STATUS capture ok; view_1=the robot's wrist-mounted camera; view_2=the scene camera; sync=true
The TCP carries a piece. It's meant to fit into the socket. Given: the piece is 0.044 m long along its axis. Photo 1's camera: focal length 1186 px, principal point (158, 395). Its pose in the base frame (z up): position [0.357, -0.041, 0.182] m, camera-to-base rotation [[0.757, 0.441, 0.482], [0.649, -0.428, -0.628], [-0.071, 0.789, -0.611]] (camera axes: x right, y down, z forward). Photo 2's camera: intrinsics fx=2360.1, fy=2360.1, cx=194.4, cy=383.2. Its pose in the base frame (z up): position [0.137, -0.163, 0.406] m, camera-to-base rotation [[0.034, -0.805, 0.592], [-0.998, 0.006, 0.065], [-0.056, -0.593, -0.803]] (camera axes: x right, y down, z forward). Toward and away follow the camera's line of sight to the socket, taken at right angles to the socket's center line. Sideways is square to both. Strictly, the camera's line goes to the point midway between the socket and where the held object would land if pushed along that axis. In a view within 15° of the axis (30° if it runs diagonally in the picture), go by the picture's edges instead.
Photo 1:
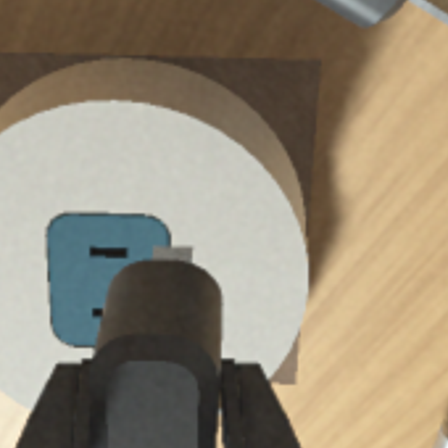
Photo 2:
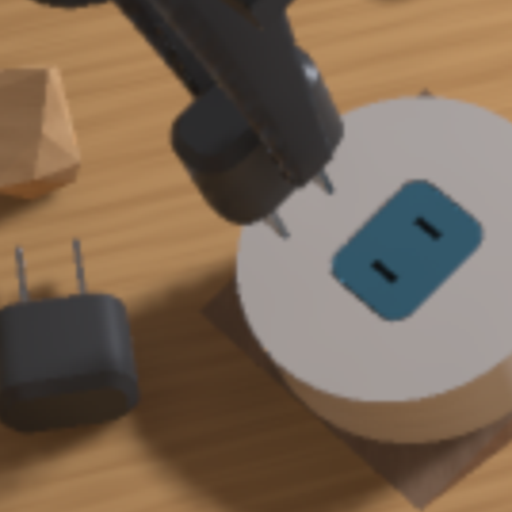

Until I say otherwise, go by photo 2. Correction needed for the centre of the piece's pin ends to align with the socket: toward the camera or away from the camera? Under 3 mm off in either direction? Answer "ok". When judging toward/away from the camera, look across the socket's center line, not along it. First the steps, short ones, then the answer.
Photo 2: tip at (300, 207), socket at (406, 249)
Photo 1: tip at (173, 284), socket at (109, 283)
Let g be the gap along the axis, d the offset away from photo 2's camera, and s the offset to the right in photo 2
s ≈ -14.9 mm
In photo 2 it looks 16.8 mm out along the axis: 0.49 g + 0.87 d + 0.03 s = 16.8
In photo 1 it looks 10.3 mm across the axis (right is positive): 0.99 d - 0.12 s = 10.3
Solving: g = 19.9 mm, d = 8.6 mm
Answer: toward
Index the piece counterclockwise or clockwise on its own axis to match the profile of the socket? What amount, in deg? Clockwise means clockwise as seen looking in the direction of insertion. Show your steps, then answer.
Across its tip, its midline runs from (275, 232) to (325, 182)
Matched to the socket, that would run from (275, 232) to (325, 182)
So it's rolled about 0°
Answer: 0°
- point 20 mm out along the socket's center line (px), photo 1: (96, 339)
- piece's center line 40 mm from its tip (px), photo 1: (154, 423)
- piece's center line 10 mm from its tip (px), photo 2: (287, 184)
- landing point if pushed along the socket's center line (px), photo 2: (324, 251)
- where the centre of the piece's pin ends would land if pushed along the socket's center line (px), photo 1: (180, 230)
